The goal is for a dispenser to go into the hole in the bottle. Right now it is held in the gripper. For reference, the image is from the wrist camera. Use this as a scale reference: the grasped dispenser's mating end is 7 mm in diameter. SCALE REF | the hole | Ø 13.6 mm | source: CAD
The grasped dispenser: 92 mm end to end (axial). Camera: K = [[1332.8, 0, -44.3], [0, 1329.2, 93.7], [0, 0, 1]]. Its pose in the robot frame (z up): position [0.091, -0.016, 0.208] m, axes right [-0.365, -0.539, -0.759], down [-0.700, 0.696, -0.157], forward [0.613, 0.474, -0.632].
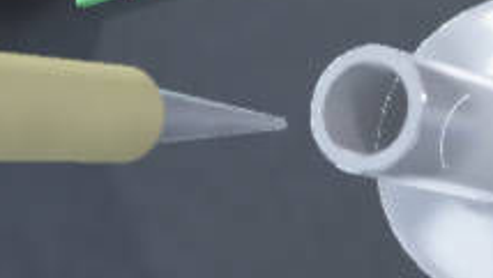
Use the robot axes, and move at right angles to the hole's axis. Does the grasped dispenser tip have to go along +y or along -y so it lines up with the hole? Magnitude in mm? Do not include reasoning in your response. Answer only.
-y, 2.7 mm
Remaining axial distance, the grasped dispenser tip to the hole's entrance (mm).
19.7 mm
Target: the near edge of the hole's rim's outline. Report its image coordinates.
[406, 118]
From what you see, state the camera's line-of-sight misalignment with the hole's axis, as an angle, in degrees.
34.1 degrees
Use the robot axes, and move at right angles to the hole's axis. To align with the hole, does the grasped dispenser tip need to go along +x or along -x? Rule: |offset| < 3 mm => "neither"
+x
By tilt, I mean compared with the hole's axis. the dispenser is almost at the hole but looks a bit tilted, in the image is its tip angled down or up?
its tip is angled up.
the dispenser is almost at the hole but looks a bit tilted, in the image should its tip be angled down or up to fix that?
its tip should be angled down.
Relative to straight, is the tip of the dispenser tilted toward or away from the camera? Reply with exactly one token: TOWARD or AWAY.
AWAY
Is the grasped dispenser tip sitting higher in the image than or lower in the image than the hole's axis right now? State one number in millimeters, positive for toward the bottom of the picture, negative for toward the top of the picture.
4.6
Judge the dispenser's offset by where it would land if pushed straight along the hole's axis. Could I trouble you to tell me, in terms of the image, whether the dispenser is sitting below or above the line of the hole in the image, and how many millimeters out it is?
Below, 4.6 mm
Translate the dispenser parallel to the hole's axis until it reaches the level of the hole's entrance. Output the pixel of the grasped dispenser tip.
[368, 144]
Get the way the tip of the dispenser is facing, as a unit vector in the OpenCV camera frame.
[0.66, 0.05, 0.75]
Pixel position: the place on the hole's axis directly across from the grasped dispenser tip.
[278, 85]
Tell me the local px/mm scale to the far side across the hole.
6.2
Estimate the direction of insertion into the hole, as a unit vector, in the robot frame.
[0.00, 0.00, -1.00]
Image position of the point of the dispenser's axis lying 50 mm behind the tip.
[46, 109]
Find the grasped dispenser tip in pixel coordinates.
[282, 123]
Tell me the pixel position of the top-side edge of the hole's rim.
[377, 61]
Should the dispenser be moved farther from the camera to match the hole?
Yes
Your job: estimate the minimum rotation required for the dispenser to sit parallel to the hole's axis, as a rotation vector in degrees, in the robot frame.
[-2, 11, 0]
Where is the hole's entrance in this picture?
[364, 108]
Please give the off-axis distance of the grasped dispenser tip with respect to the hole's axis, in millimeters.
5.1 mm
